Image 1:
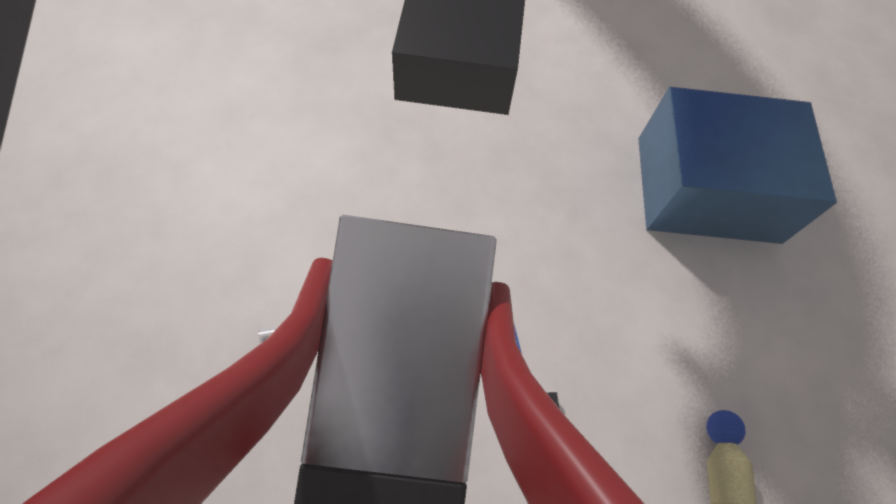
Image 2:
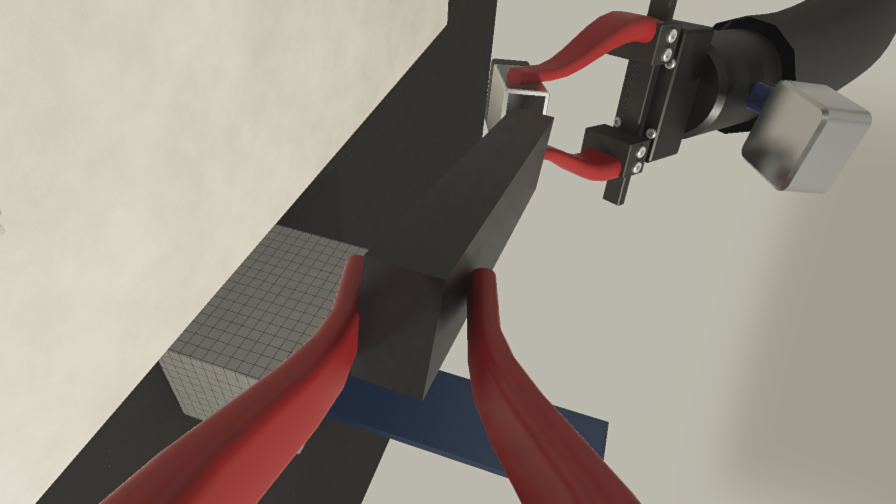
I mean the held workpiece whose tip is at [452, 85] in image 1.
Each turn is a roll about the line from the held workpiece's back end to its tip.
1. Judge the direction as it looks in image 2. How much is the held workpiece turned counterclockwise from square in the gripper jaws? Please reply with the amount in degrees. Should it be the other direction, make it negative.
-3
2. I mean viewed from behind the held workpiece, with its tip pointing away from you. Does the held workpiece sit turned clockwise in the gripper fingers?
yes
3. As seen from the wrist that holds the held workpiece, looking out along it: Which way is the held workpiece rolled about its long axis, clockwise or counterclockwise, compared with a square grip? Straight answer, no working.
clockwise
